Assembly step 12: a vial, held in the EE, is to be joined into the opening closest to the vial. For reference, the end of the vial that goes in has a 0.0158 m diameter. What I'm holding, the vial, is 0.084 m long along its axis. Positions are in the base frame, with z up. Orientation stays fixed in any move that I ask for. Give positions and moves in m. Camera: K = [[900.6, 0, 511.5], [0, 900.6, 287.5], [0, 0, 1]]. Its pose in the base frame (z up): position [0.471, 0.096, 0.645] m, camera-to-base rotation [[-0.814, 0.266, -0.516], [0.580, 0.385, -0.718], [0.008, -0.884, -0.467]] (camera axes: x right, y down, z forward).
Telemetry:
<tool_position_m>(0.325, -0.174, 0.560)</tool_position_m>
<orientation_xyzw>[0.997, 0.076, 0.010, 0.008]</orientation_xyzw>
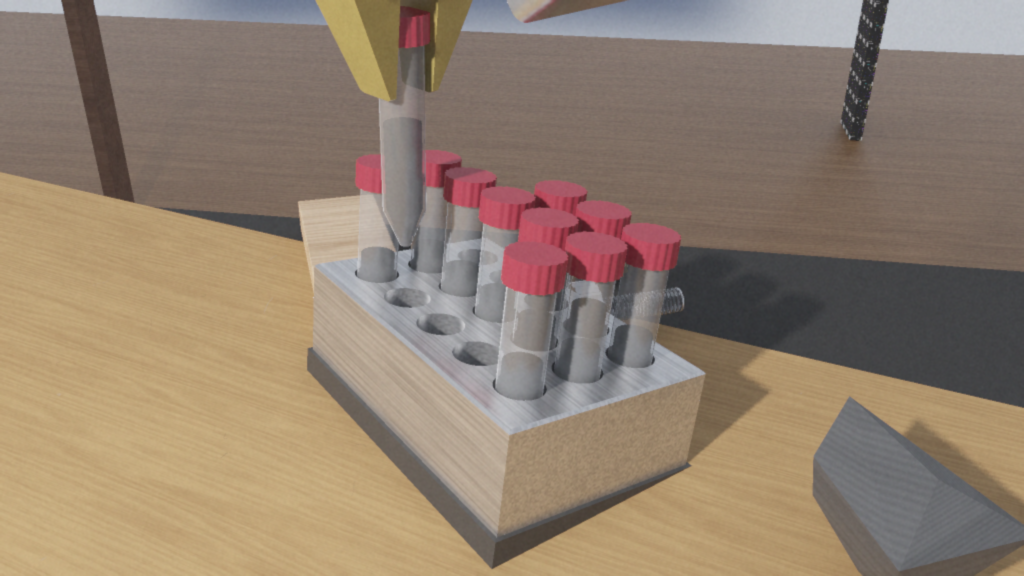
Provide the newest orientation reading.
[0.997, 0.076, 0.010, 0.008]

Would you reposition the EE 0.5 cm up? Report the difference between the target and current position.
(0.000, 0.000, 0.005)

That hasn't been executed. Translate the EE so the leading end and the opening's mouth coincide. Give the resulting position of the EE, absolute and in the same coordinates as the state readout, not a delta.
(0.325, -0.175, 0.537)
